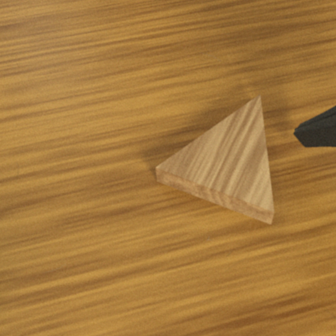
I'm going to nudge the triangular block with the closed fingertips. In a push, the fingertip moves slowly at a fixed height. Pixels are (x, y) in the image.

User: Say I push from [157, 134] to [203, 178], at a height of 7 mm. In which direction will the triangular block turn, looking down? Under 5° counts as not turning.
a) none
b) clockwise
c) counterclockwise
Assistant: c
